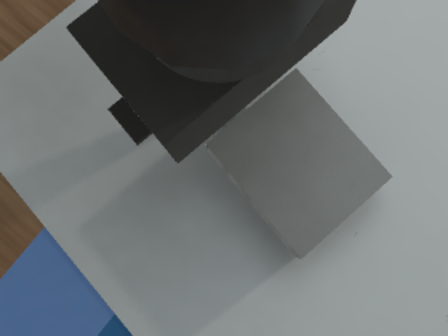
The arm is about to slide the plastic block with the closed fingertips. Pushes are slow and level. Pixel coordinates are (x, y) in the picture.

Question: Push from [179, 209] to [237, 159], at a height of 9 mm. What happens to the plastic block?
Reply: It slides, and turns clockwise by about 10° (seen from above).
